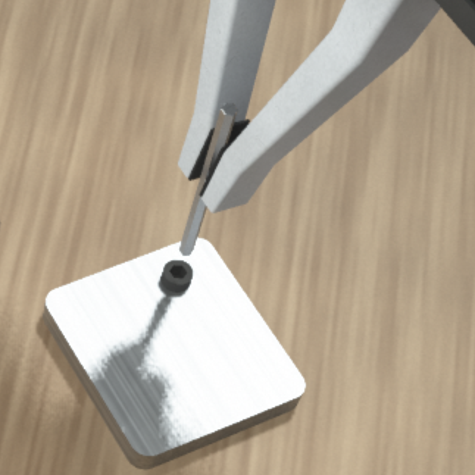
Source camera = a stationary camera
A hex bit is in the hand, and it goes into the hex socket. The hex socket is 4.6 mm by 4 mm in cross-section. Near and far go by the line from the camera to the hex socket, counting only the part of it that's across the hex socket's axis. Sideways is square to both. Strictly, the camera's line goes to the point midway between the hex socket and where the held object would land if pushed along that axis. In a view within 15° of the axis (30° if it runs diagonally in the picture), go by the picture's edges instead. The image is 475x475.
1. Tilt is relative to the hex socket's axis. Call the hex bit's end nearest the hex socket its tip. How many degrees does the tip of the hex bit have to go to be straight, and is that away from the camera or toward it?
6.6°, toward the camera

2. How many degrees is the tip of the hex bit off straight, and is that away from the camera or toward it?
6.6°, away from the camera

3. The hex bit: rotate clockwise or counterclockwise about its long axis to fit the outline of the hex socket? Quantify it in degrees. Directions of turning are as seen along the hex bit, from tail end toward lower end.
Hard to tell from this view: probably between 16.0° clockwise and 14.0° counterclockwise. I'd look again from closer, or from another side.

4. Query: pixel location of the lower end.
[185, 250]

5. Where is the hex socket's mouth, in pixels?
[178, 271]

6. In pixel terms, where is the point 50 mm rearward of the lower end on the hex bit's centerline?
[218, 144]

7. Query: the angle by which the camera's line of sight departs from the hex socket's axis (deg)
35.8°

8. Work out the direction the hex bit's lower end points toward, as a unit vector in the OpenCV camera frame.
[0.03, 0.47, 0.88]

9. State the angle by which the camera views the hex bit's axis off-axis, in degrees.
30.0°

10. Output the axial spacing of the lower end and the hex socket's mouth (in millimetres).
9.3 mm

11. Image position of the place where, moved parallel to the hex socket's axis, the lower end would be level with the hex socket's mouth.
[179, 271]
